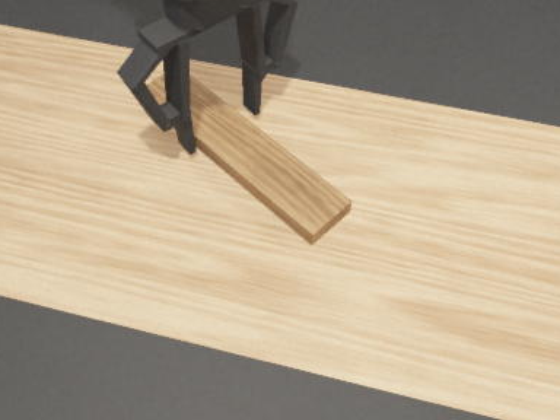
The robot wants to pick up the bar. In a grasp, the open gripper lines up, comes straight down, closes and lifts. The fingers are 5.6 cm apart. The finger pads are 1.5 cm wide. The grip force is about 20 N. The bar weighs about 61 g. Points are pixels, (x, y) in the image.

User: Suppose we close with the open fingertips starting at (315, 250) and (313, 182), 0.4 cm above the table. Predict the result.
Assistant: A finger hits the bar on the way in.
